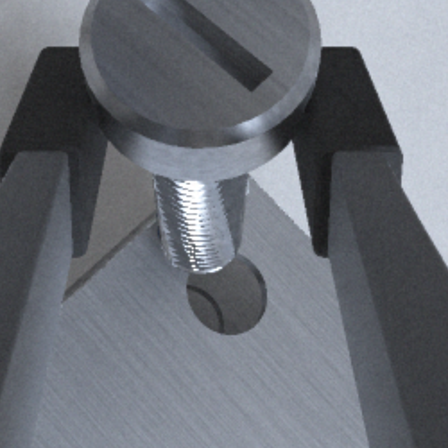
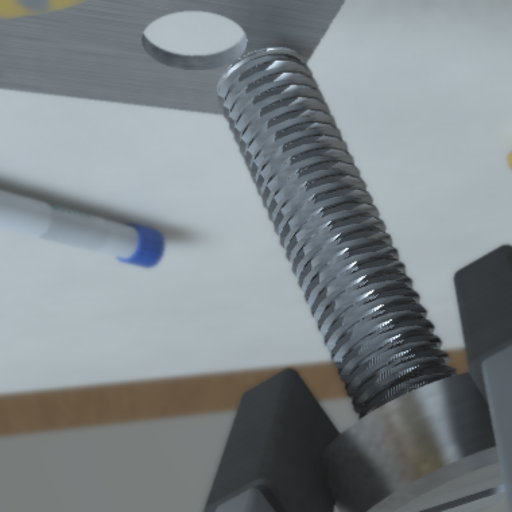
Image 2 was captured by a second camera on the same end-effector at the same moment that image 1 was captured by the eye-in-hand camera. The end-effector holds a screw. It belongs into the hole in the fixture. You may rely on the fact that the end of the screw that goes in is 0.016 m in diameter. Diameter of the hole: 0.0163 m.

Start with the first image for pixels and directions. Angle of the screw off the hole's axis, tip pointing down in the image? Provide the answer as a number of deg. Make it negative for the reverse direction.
0
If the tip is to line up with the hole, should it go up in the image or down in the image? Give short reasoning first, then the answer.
Tip at (200, 235), hole at (227, 291)
Gap along the axis ≈ 3.8 mm
Pushed straight in, it lands at (193, 241)
Its miss has a component of 47.3 px up in the image
Scale that way ≈ 5.12 px/mm
Offset = 47.3 / 5.12 = 9.2 mm
So: down
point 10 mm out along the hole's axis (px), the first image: (246, 277)
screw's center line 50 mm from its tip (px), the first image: (200, 121)
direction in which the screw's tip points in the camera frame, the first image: [0.00, 0.48, 0.87]
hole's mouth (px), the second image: (194, 42)
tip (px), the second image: (261, 79)
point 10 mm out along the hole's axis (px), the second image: (197, 98)
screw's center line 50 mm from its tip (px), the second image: (381, 339)
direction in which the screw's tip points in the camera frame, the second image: [-0.40, -0.84, 0.37]
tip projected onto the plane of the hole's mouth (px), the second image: (259, 59)
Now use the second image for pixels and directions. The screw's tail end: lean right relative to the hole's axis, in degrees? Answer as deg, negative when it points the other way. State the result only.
17
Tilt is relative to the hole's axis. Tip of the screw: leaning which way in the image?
Left
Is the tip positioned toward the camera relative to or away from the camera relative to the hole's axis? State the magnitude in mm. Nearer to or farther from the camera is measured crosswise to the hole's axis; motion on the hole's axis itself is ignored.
away, 5.2 mm
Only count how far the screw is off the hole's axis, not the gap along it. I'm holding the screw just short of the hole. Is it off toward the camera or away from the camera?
It's off away from the camera.
